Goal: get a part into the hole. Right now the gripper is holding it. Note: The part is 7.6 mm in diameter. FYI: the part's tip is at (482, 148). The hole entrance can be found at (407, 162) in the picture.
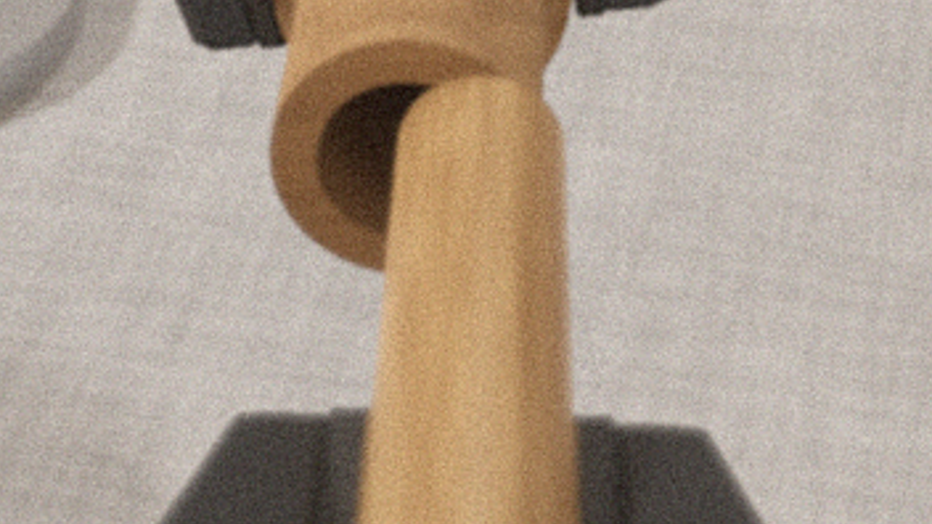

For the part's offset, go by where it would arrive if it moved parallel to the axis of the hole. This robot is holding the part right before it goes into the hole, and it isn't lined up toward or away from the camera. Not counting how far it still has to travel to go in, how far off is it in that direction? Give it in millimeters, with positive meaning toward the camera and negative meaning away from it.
+1 mm
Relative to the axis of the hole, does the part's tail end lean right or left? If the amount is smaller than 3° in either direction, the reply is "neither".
neither
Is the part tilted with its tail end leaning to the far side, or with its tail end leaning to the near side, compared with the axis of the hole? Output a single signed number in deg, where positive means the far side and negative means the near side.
0.0
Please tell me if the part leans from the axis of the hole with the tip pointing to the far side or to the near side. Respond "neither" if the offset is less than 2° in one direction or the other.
neither
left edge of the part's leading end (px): (398, 143)
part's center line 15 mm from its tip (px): (475, 345)
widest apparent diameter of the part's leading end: 167 px
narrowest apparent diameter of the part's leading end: 142 px
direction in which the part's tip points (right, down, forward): [0.00, -0.54, 0.84]
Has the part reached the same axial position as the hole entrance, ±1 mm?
yes
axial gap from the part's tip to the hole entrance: 0 mm
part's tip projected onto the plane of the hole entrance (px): (482, 147)
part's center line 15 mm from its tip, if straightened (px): (475, 345)
